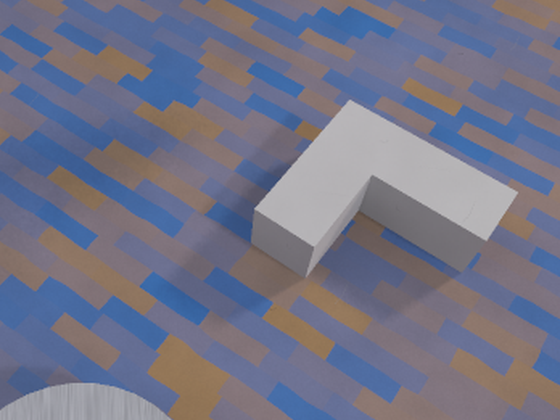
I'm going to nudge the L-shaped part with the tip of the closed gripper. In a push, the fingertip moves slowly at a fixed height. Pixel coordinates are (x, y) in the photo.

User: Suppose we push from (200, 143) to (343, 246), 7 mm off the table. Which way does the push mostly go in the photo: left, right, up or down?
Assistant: right

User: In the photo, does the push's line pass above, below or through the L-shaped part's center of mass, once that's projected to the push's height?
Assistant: Below it

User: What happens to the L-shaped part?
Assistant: It slides, and turns counterclockwise by about 35° (seen from above).
